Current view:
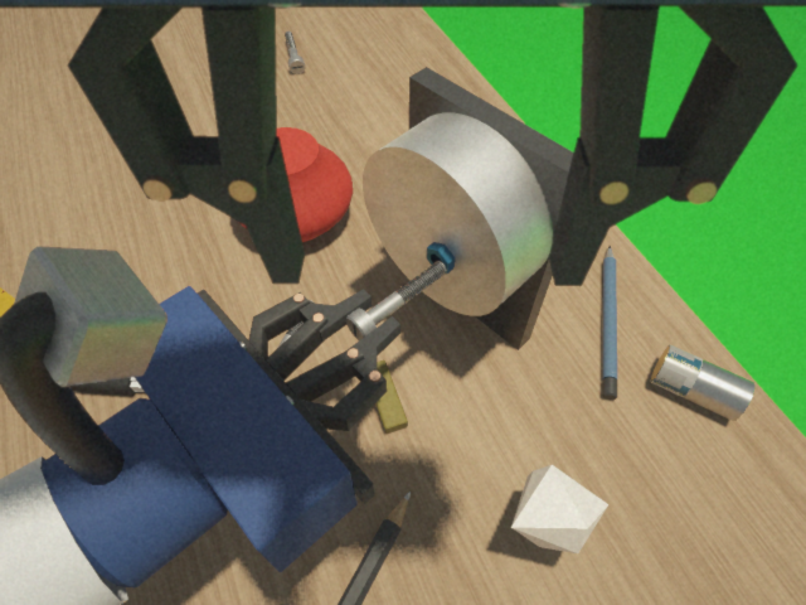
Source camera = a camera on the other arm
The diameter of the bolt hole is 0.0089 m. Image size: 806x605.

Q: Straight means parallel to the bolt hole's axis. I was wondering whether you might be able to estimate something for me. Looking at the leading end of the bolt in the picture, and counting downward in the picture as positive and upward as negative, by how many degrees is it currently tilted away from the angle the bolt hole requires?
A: +3°
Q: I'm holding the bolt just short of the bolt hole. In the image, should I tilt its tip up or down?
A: Up
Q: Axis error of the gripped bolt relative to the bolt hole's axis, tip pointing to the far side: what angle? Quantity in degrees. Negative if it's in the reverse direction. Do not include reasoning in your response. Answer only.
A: -2
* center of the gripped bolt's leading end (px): (441, 267)
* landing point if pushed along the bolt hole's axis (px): (441, 267)
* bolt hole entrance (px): (436, 261)
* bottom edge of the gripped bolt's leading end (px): (446, 273)
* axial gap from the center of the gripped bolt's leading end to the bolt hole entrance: 0.3 mm
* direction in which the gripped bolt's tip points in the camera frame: [0.74, -0.55, 0.40]
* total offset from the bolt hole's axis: 4.1 mm
